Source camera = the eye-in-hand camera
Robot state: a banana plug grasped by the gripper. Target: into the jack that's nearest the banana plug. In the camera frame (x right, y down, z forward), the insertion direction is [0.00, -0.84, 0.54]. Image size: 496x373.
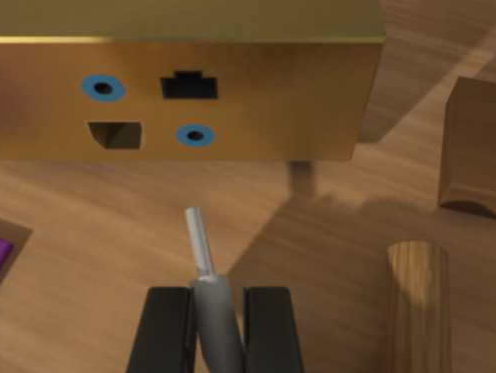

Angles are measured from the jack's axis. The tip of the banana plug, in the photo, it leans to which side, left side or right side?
left
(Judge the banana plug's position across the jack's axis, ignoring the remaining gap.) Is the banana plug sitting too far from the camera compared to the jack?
No
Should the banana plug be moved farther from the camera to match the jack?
Yes
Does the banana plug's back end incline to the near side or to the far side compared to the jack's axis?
Far side
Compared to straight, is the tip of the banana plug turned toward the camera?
Yes
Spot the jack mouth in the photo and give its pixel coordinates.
[195, 135]
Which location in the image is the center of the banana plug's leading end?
[192, 208]
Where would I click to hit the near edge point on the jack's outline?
[195, 130]
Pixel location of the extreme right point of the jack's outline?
[203, 136]
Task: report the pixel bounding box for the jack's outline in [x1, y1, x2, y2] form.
[186, 130, 203, 140]
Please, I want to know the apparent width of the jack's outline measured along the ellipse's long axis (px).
17
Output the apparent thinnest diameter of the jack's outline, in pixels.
10
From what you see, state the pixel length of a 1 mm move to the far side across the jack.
2.2
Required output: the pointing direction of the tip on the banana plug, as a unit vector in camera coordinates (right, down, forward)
[-0.23, -0.89, 0.39]
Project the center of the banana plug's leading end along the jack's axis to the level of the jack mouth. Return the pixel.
[196, 134]
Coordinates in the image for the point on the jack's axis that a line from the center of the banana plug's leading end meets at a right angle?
[191, 209]
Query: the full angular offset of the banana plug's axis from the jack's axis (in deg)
15.7
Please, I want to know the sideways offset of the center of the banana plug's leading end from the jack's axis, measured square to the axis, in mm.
0.8
